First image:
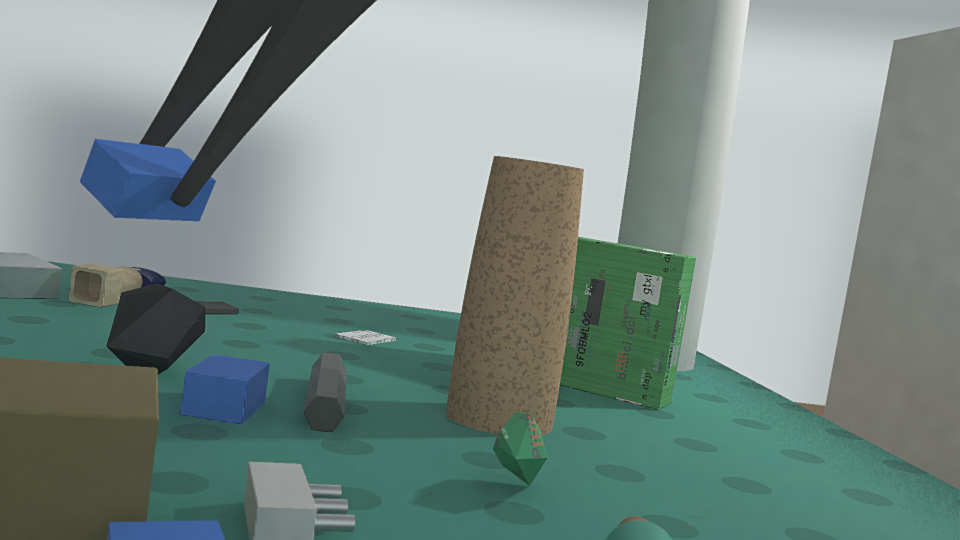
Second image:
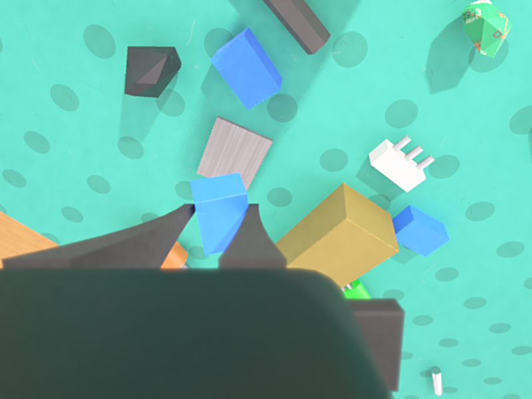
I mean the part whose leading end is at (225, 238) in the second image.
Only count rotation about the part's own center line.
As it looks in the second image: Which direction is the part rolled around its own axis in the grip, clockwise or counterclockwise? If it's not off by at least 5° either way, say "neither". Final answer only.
counterclockwise

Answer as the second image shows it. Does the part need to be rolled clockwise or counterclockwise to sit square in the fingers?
clockwise

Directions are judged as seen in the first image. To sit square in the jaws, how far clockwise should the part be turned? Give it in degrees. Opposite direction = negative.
-16

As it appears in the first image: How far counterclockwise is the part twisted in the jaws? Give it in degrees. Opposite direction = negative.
-16
